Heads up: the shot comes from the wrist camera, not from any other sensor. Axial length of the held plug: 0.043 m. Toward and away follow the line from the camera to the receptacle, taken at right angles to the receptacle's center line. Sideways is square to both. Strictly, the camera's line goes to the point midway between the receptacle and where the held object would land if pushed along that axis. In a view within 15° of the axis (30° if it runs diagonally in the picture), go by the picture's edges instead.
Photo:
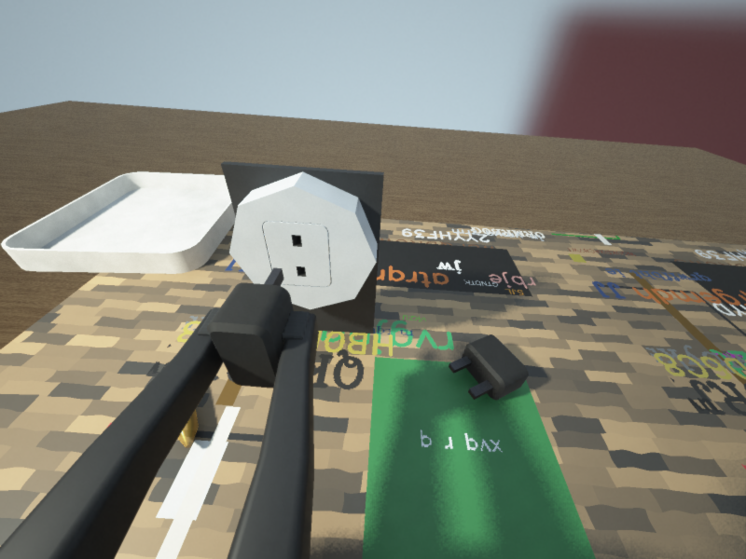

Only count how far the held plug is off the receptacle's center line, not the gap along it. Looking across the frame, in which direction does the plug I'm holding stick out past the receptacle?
To the left.
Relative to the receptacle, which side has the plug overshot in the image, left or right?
Left
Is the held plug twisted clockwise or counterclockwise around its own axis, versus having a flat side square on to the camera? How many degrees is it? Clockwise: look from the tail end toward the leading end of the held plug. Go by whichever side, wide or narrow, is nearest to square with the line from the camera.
counterclockwise, 28 degrees
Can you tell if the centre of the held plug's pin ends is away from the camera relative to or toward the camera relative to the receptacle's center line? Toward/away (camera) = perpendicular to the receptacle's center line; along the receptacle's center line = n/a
toward
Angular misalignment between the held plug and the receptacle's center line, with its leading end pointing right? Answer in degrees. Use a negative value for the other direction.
2
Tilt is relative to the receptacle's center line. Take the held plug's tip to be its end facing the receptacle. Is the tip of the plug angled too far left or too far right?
Too far right
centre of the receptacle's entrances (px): [299, 256]
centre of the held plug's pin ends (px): [283, 290]
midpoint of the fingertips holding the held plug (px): [265, 322]
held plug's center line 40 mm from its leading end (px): [250, 355]
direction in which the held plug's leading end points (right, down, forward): [0.07, -0.63, 0.78]
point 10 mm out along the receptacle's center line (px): [294, 266]
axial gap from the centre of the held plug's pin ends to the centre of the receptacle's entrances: 32 mm
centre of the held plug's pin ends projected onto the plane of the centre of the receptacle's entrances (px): [298, 254]
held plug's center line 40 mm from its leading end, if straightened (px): [254, 356]
